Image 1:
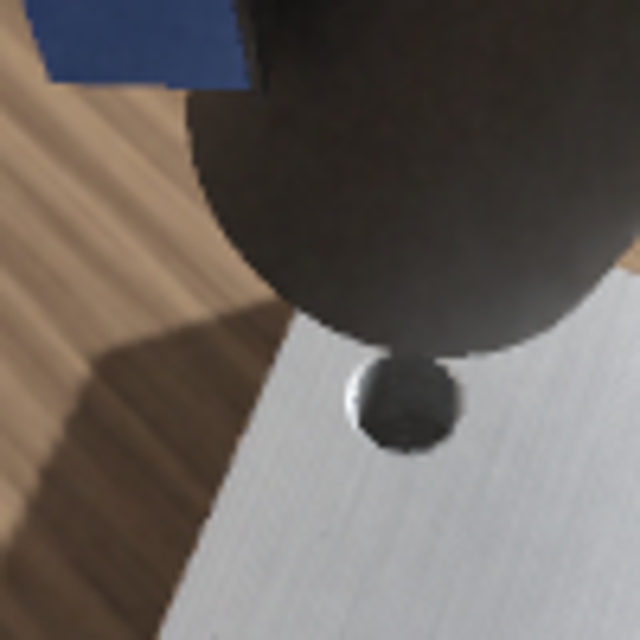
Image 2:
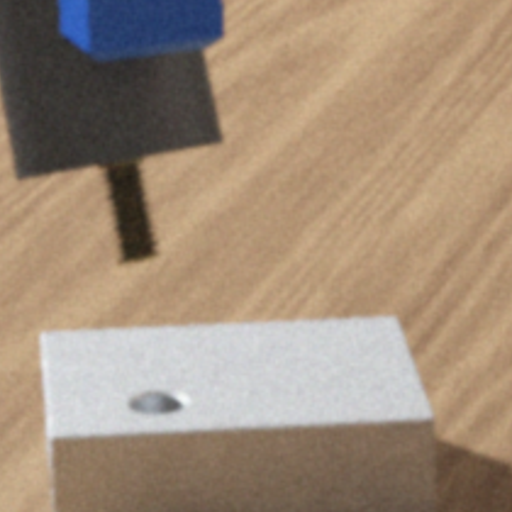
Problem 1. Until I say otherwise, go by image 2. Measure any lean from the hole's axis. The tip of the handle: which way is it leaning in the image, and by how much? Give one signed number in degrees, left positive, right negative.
-9.1°
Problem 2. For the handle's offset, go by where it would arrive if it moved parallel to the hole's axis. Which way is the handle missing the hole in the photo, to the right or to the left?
It's missing it to the left.
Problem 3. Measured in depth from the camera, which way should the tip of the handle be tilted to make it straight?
Away from the camera
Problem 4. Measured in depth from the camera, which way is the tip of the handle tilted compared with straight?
Toward the camera
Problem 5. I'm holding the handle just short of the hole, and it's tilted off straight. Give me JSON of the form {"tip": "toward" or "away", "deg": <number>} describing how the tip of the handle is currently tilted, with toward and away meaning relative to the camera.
{"tip": "toward", "deg": 18.2}
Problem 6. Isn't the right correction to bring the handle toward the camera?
No
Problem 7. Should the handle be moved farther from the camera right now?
Yes
